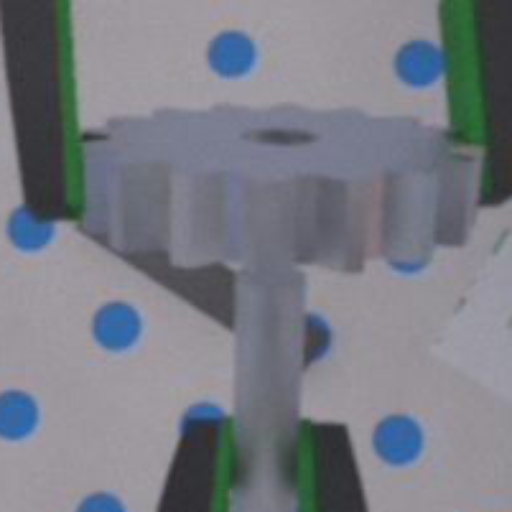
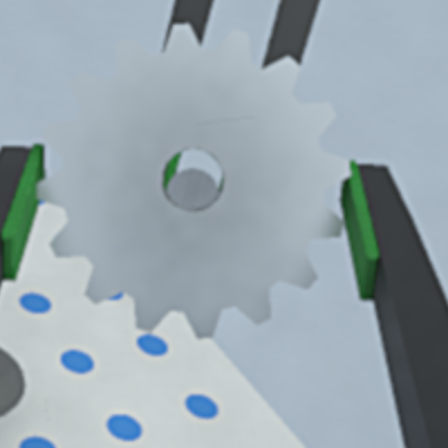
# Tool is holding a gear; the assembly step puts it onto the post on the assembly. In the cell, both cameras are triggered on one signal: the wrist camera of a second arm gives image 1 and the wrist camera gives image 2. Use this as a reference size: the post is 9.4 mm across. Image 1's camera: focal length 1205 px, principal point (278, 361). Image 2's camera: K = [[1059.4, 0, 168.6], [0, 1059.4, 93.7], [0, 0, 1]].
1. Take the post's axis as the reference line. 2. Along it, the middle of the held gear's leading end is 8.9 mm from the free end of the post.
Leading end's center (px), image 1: (278, 217)
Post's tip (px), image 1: (271, 275)
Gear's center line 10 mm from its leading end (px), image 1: (280, 139)
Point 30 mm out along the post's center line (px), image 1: (279, 46)
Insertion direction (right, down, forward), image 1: [-0.04, 0.91, 0.42]
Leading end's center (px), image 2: (192, 179)
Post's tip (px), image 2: (192, 194)
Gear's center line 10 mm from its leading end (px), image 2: (192, 179)
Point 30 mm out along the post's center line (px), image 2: (193, 188)
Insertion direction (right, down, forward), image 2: [0.02, 0.13, 0.99]
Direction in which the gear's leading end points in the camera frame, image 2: [0.02, 0.07, 1.00]
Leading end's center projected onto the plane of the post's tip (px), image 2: (192, 181)
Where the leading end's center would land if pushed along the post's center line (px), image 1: (276, 282)
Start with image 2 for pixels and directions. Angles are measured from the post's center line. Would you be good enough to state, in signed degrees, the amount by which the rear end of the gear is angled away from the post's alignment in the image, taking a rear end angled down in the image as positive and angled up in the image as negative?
+3°
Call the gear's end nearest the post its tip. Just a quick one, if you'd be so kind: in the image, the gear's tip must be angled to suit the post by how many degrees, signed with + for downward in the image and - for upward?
+3°
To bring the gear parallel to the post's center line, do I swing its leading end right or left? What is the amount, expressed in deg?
0 deg
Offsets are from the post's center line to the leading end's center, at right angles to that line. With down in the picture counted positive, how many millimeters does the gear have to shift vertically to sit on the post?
2.4 mm
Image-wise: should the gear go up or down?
Down
